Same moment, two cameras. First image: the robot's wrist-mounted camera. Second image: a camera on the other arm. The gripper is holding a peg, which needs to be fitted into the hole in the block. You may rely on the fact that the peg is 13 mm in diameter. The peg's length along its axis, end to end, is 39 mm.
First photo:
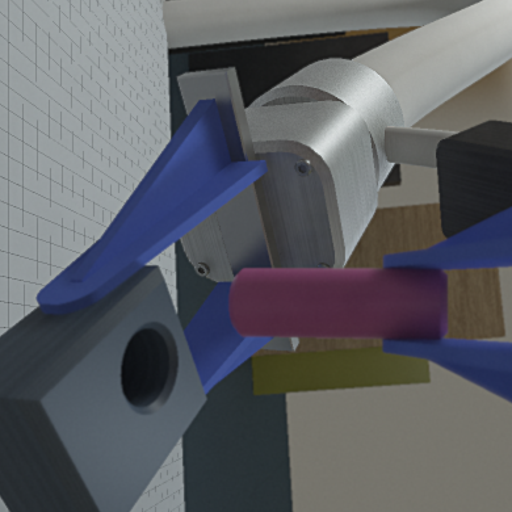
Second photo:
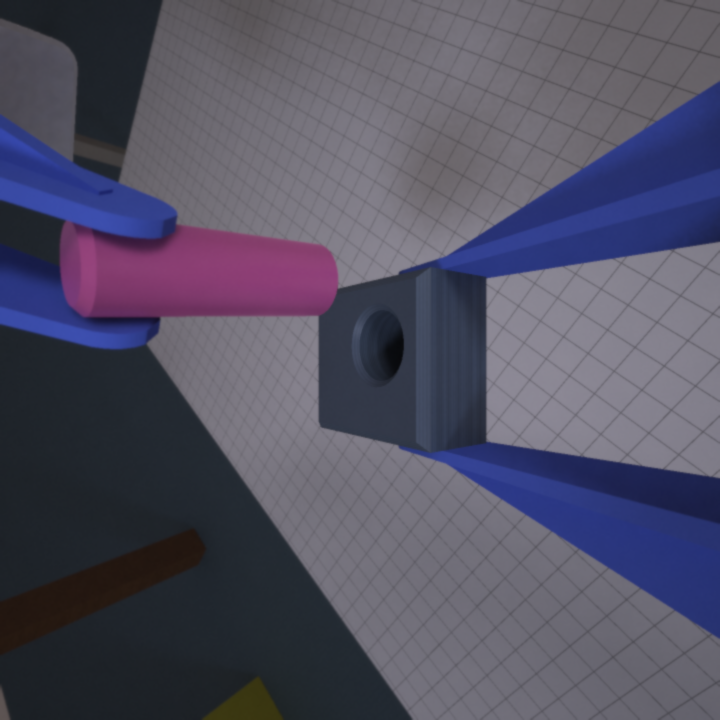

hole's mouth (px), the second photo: [375, 345]
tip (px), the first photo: [238, 302]

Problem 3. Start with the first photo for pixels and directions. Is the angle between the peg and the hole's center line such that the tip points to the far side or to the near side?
near side
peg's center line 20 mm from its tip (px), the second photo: [217, 273]

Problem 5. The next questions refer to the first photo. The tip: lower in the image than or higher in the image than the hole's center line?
higher
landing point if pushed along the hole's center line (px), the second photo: [398, 290]
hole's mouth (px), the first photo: [151, 367]
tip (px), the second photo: [319, 280]
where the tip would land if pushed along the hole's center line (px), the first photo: [153, 300]
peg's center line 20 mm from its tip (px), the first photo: [341, 303]
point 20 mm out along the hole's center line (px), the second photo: [296, 343]
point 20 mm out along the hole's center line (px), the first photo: [240, 373]
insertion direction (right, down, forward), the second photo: [0.80, 0.00, 0.60]
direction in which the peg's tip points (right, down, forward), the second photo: [0.71, -0.07, 0.70]
